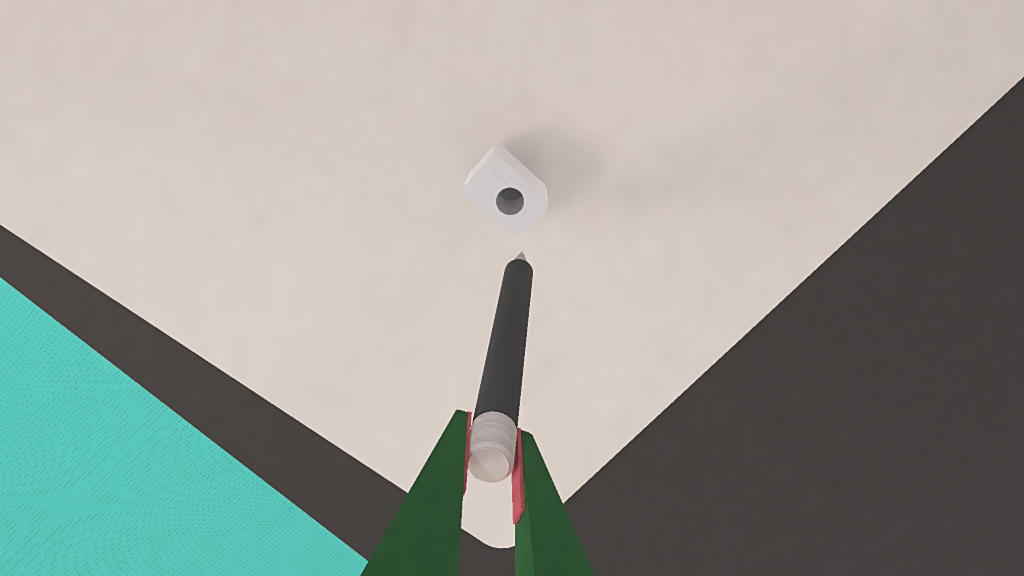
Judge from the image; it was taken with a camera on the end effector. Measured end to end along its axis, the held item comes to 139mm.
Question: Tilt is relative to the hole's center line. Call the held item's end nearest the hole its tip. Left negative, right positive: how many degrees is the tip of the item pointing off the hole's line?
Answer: 2°
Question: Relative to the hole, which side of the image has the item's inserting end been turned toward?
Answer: Right
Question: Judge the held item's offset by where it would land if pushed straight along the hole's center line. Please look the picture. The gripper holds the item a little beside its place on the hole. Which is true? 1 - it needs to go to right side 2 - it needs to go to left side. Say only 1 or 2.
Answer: 2
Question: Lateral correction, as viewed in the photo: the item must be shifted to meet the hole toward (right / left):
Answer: Left
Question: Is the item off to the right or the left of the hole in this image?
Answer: The right
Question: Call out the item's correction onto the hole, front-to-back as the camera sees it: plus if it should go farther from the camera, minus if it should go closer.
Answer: -19.0 mm
